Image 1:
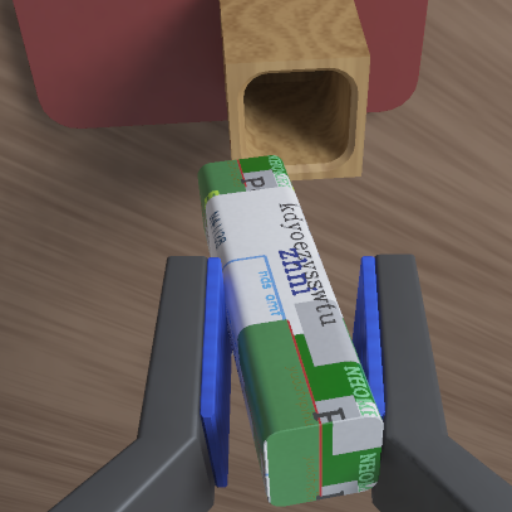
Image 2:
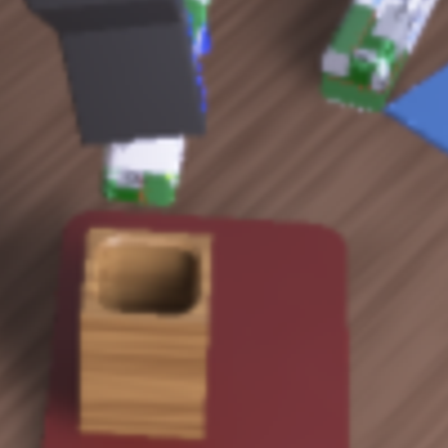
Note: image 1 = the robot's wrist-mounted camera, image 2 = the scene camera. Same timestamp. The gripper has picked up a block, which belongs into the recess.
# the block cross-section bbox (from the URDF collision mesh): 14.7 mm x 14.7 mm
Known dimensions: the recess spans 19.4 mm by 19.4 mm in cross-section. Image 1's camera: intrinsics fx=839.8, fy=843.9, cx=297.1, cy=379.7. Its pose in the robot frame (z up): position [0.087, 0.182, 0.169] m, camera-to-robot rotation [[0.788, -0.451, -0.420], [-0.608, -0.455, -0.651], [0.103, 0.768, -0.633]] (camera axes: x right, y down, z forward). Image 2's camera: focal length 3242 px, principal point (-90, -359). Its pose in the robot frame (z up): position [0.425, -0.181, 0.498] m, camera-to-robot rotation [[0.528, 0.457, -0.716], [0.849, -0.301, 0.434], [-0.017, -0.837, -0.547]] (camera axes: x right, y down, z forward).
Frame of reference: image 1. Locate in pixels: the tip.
(242, 196)

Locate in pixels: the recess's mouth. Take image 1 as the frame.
(298, 124)

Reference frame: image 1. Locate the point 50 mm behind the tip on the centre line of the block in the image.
(306, 405)

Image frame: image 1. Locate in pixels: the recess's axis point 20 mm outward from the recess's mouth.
(310, 192)

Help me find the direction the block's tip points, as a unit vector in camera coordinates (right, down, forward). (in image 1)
[-0.21, -0.69, 0.69]

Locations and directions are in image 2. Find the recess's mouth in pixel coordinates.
(147, 275)

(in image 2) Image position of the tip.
(138, 175)

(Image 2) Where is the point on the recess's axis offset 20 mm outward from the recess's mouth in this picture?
(149, 201)

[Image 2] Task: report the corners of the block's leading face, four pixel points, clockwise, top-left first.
(103, 143), (176, 151), (173, 207), (99, 198)

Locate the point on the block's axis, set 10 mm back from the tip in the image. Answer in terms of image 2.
(143, 141)

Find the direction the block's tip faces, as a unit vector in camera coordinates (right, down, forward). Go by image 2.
[-0.06, 0.76, 0.64]

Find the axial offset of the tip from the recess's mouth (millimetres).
16 mm

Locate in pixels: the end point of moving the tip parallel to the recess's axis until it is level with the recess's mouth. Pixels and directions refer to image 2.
(136, 235)

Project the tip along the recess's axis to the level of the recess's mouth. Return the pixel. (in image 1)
(237, 140)

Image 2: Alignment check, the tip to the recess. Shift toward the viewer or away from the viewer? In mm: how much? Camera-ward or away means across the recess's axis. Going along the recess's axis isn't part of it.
Toward, 11 mm

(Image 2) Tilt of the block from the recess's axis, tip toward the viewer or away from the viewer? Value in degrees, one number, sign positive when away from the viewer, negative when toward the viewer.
6

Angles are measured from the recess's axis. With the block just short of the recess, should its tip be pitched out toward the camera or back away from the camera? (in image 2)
Out toward the camera

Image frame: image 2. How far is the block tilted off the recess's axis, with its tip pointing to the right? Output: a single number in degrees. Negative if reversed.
-5

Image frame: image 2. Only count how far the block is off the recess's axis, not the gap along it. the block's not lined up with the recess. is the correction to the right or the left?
to the right

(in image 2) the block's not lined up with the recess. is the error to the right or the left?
to the left

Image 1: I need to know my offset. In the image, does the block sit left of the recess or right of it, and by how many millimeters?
Left of it, 11 mm

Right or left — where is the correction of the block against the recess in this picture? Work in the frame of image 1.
Right
